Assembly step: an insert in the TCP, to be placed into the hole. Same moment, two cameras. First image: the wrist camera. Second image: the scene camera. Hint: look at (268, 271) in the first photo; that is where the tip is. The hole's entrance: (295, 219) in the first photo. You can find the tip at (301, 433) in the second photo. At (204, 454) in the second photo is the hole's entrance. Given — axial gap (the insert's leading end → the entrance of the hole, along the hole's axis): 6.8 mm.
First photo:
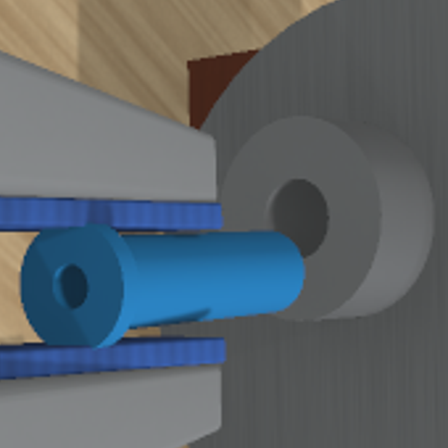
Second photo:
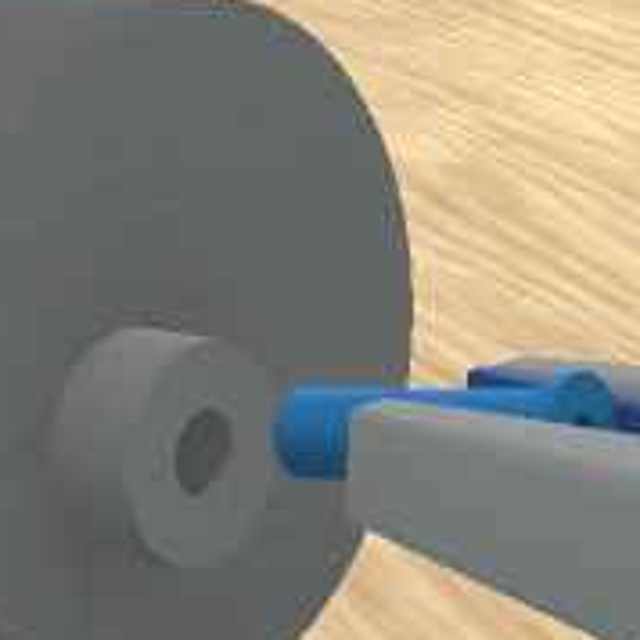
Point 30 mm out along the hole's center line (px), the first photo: (76, 216)
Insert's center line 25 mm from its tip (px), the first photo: (106, 284)
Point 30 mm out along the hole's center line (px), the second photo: (482, 503)
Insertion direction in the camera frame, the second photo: [-0.76, -0.14, 0.64]
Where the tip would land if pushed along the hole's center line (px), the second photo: (241, 423)
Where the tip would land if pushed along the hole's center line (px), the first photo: (311, 270)

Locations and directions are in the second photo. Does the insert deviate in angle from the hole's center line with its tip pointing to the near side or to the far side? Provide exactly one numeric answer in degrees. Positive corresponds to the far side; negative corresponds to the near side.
0.9

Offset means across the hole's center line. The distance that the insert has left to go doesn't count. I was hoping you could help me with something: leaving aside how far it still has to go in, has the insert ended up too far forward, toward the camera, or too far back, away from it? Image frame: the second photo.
back

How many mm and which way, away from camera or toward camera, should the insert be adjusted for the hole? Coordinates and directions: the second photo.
4.3 mm toward the camera.

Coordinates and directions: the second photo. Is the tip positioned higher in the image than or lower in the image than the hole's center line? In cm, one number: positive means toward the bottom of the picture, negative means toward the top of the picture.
-0.32

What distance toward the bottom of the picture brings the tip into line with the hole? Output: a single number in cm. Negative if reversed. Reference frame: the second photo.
0.32

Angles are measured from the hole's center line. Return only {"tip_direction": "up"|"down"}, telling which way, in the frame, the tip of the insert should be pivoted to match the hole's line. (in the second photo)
{"tip_direction": "up"}

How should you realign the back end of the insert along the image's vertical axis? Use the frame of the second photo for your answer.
Tilt it down

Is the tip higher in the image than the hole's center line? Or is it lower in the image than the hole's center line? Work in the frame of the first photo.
Lower

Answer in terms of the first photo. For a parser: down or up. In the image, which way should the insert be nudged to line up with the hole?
up

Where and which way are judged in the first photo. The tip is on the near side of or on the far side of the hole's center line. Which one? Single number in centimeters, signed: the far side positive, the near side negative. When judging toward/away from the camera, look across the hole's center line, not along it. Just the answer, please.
-0.19

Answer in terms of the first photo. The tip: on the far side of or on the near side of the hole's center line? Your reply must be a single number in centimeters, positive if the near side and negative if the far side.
0.19
